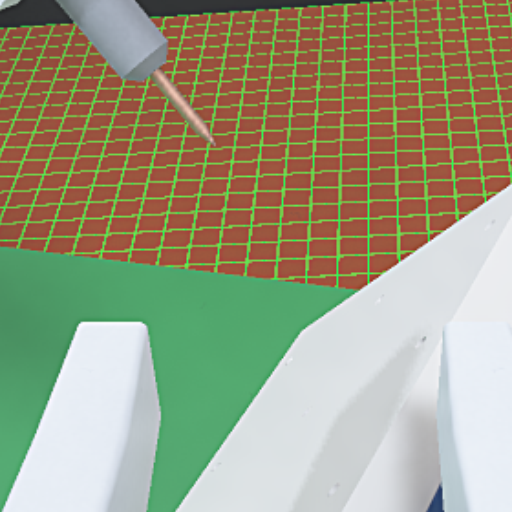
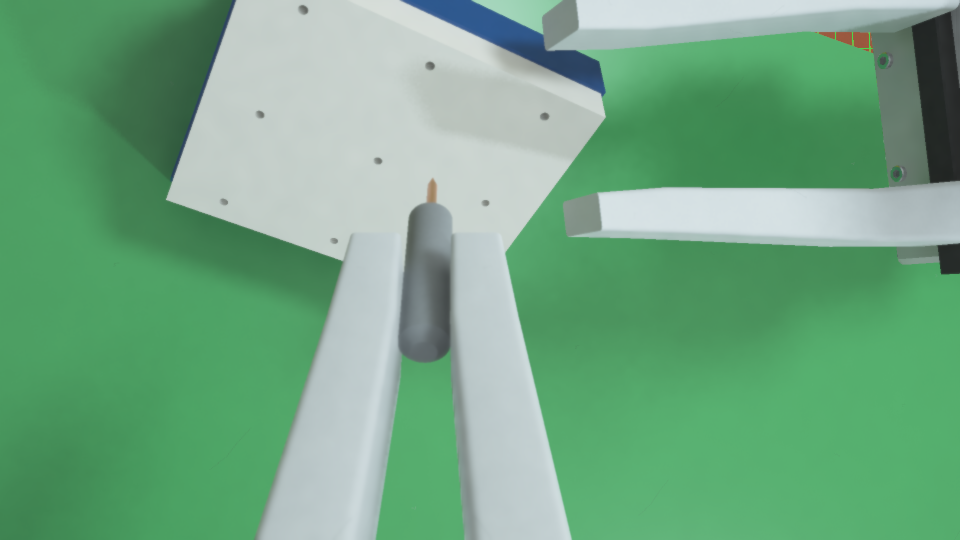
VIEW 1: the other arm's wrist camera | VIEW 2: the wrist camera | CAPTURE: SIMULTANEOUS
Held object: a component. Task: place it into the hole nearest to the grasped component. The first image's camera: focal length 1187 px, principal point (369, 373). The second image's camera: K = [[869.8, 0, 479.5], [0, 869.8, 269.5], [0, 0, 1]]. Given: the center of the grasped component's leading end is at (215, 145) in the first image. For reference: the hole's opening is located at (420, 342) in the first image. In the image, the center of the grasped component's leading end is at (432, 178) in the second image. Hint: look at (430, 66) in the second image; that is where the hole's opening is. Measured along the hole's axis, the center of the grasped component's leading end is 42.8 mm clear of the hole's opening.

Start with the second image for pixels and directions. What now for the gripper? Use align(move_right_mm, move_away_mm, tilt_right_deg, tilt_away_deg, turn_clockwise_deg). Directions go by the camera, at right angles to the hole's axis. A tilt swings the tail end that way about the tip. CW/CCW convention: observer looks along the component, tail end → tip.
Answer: align(-1.6, 0.2, 1, 7, 0)

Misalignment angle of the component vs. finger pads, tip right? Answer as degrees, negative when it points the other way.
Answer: 0
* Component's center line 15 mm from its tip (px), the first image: (145, 61)
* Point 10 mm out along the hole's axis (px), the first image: (375, 298)
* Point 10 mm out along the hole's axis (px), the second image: (428, 89)
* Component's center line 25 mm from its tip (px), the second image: (428, 251)
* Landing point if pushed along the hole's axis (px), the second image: (436, 65)
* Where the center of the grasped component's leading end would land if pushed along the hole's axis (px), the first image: (420, 346)
